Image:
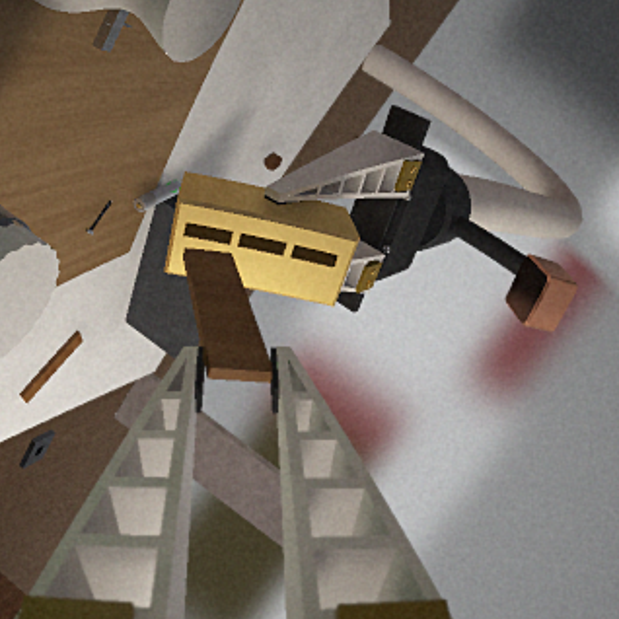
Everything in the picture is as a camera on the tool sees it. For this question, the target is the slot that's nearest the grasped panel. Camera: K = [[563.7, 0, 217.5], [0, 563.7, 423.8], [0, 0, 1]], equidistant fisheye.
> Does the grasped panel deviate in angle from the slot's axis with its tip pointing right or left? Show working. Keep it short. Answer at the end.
Tip at [207, 254]
50 mm back along its center line: [230, 336]
If it were straight, that would be at [199, 335]
The difference has a component of 31.4 px right
At about 3.68 px/mm, that's 31.4 / 3.68 = 8.5 mm
Its tail end leans asin(8.5 / 50) = 10° that way, so its tip points left
=> Left

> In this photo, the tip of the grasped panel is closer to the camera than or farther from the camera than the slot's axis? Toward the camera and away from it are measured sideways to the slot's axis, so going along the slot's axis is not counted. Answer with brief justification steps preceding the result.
Tip at [207, 254], slot at [208, 233]
Gap along the axis ≈ 27.8 mm
Pushed straight in, it lands at [210, 223]
Its miss has a component of 9.8 px closer to the camera
Scale that way ≈ 2.32 px/mm
Offset = 9.8 / 2.32 = 4.2 mm
=> Closer

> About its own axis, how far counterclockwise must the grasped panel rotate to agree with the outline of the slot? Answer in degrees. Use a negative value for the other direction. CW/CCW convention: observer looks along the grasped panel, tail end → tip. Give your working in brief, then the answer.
Across its tip, its midline runs from [183, 252] to [230, 257]
Matched to the slot, that would run from [183, 252] to [230, 257]
So it's rolled about 0°
=> 0

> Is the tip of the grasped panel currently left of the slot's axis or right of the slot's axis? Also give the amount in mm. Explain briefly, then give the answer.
Tip at [207, 254], slot at [208, 233]
Gap along the axis ≈ 27.8 mm
Pushed straight in, it lands at [210, 223]
Its miss has a component of 1.1 px right
Scale that way ≈ 2.58 px/mm
Offset = 1.1 / 2.58 = 0.4 mm
=> 0.4 mm right

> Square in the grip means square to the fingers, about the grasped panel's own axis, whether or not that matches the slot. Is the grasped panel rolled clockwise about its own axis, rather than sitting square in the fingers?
Yes

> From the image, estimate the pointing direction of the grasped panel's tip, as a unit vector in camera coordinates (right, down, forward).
[-0.14, -0.69, 0.71]
